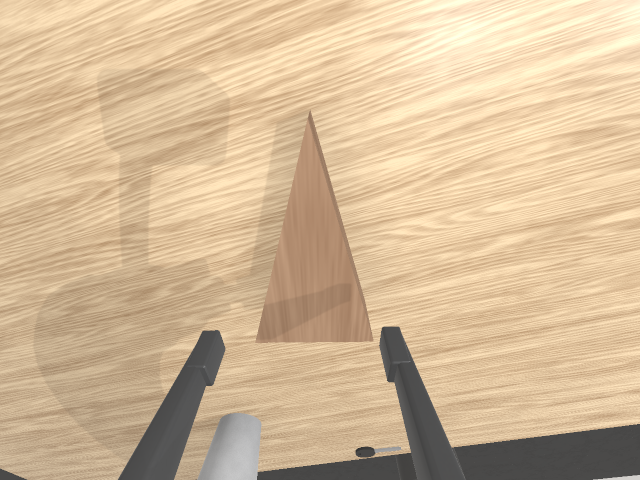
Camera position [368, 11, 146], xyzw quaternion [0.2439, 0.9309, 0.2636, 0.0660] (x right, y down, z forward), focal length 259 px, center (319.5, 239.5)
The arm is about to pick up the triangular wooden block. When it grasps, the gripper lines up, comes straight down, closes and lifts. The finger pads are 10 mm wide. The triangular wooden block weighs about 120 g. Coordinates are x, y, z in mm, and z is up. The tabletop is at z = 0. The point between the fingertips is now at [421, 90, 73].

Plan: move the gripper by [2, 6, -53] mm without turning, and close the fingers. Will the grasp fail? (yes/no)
no
